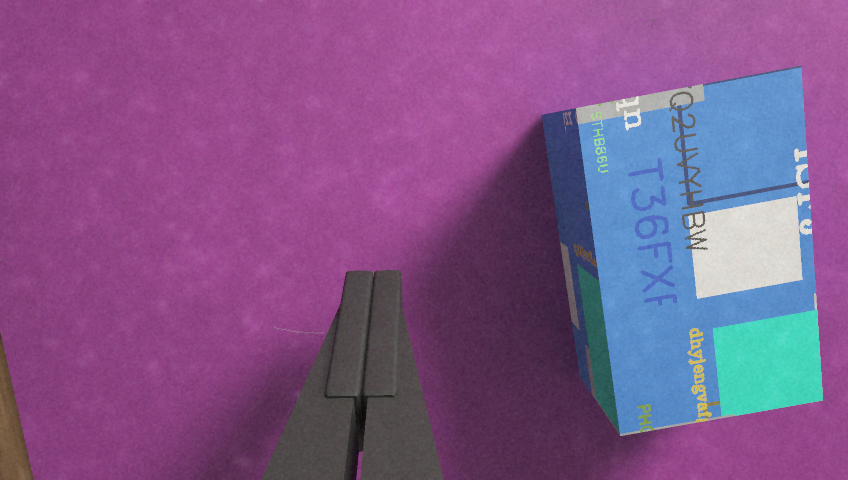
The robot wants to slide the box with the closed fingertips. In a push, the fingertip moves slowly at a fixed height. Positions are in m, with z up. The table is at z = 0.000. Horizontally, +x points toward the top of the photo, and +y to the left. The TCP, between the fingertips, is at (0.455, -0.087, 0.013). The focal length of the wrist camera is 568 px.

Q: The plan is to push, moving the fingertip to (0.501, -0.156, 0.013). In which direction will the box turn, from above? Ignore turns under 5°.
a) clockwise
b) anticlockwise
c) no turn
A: a

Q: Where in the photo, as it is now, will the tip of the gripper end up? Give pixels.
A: (703, 80)

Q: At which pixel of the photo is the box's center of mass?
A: (671, 247)

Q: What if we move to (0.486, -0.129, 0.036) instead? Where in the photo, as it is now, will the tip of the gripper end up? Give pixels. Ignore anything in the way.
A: (604, 160)

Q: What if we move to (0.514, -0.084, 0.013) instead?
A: (351, 13)

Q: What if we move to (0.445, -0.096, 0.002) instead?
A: (412, 326)
